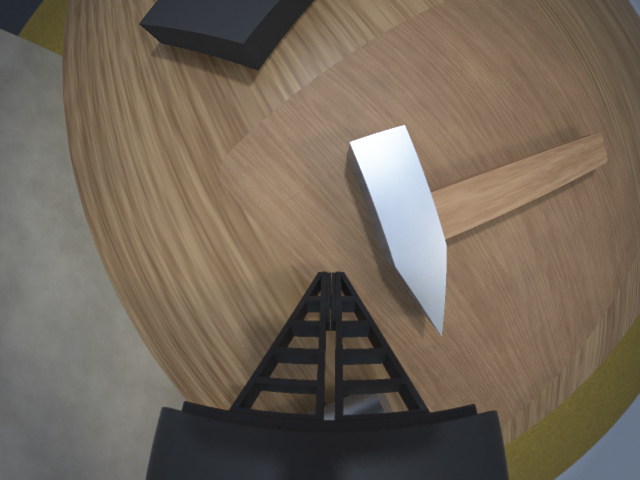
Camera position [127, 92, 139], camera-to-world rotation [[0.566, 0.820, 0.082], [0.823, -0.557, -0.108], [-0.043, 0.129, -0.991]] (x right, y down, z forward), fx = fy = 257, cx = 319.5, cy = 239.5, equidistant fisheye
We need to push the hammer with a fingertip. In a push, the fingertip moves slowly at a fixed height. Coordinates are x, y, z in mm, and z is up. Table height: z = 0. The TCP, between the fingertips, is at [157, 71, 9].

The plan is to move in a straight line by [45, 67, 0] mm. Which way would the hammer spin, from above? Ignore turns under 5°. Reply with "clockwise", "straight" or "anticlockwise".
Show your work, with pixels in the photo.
The push goes from [331, 278] to [469, 273].
In the photo, it goes mostly right.
The center of mass is at [421, 213].
The push's line passes below the center of mass.
Pushing right, below the center of mass, turns it counterclockwise.
Answer: anticlockwise
